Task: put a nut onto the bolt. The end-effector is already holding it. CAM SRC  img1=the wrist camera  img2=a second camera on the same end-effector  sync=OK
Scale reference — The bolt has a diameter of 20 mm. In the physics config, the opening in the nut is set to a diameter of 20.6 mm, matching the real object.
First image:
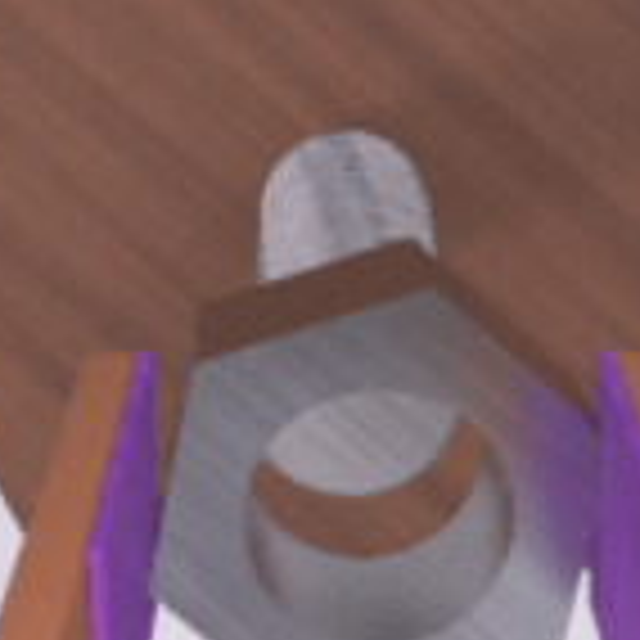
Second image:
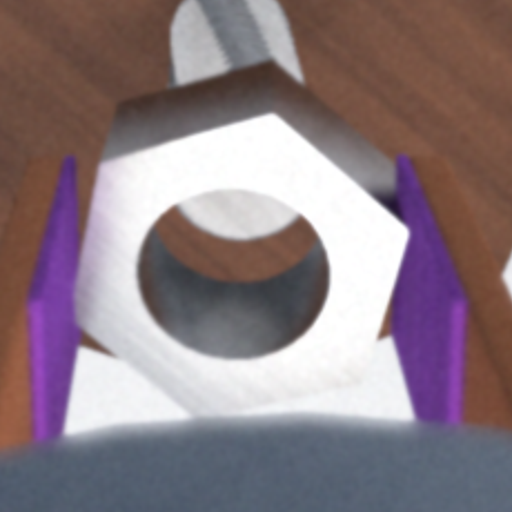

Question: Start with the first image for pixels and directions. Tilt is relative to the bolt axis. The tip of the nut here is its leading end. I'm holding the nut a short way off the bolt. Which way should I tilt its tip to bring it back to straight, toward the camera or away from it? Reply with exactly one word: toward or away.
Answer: toward

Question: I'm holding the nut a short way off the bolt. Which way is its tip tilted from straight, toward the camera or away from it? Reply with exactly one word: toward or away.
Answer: away

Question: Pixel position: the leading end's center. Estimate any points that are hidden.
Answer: [362, 443]

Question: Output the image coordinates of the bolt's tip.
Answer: [351, 399]

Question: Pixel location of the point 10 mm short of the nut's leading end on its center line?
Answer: [371, 486]

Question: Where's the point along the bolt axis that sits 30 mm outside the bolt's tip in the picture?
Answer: [357, 551]

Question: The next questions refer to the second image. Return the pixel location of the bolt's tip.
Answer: [241, 169]

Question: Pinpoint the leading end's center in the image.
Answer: [237, 203]

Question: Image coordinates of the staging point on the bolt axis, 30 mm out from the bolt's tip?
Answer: [250, 276]

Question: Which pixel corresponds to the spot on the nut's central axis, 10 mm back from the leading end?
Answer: [235, 243]

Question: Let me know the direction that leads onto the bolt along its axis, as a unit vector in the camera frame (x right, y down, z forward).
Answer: [0.06, -0.26, 0.96]

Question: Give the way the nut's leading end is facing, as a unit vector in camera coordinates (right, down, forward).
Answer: [0.11, -0.32, 0.94]

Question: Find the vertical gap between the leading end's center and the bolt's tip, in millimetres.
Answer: 10.3

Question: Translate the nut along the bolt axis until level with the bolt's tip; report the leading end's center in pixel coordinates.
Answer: [235, 171]

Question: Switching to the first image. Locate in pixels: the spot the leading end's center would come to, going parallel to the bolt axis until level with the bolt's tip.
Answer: [360, 398]
